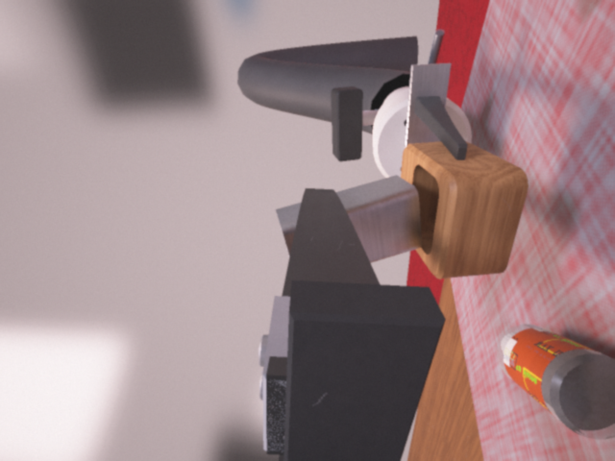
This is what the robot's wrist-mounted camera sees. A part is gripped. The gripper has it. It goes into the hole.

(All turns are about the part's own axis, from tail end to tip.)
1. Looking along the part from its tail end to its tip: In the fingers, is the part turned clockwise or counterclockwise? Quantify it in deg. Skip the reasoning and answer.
Counterclockwise, 3 degrees
